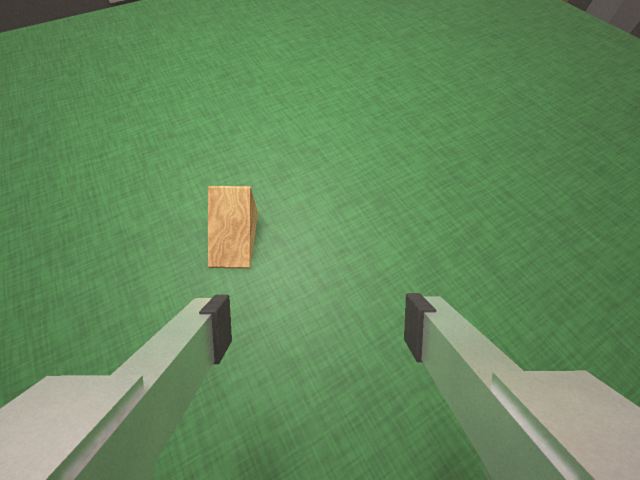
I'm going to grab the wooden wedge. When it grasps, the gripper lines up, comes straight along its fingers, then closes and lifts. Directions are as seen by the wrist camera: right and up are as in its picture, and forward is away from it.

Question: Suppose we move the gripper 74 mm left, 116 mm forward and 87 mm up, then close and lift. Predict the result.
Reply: It's held firmly, and lifts cleanly.

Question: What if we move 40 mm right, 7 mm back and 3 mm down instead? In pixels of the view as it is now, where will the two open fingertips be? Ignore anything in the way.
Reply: (315, 328) and (497, 326)

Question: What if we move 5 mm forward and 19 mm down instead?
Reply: (233, 355) and (401, 353)
